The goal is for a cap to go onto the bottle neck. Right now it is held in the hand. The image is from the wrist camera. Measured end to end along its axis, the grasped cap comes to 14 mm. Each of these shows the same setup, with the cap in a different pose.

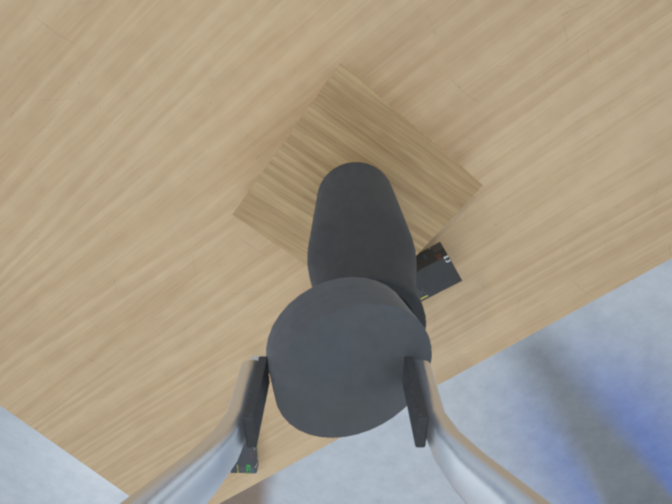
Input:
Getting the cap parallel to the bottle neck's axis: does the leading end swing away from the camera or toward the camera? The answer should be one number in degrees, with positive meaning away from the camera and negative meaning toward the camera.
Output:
+2
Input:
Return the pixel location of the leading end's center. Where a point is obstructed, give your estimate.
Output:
(340, 342)
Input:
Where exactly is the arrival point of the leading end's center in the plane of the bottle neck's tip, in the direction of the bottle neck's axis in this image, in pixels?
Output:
(340, 312)

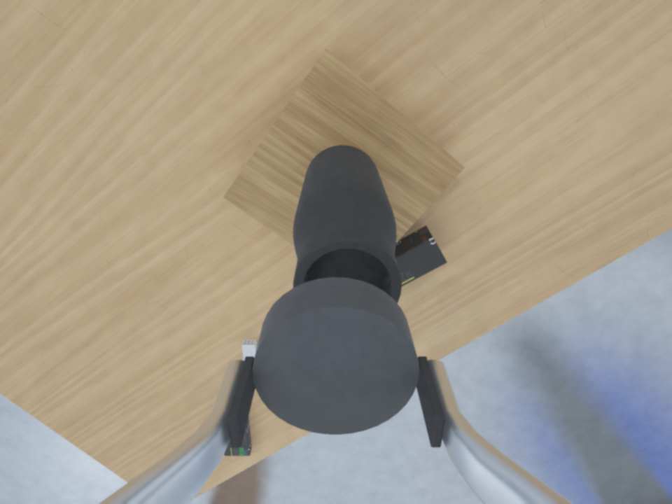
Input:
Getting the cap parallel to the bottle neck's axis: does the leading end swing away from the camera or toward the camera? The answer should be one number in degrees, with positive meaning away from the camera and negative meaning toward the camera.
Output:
+2
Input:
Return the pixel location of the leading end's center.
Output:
(335, 341)
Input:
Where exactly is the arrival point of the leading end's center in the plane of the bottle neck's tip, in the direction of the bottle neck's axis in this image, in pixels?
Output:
(335, 291)
